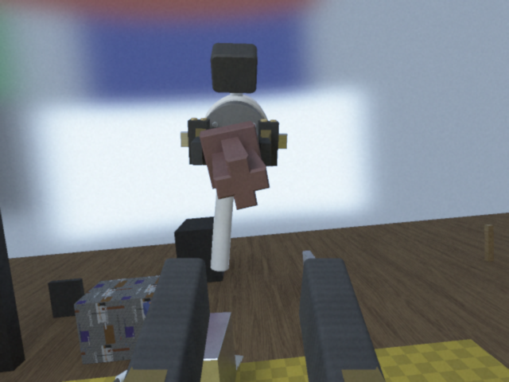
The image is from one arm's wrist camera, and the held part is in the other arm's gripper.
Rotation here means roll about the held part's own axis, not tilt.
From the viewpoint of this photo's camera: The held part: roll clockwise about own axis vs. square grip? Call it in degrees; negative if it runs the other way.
-12.1
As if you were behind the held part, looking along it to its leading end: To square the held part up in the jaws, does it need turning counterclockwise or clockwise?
Counterclockwise
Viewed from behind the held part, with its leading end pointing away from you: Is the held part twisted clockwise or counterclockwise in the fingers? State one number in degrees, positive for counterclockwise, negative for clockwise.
-12.1
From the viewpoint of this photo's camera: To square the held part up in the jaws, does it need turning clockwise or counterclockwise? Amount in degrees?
12.1 degrees clockwise
